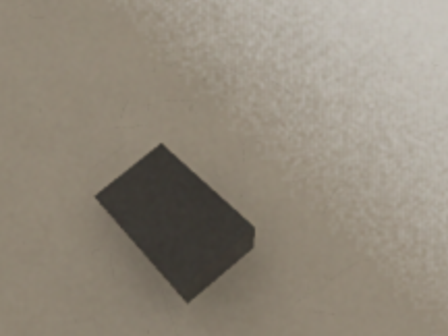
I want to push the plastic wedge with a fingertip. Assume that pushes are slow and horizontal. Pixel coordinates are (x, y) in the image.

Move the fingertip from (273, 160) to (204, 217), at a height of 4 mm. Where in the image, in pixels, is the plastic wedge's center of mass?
(184, 230)

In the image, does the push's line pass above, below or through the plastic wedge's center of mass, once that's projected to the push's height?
Through it

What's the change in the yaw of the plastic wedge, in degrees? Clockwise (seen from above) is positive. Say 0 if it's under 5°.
0
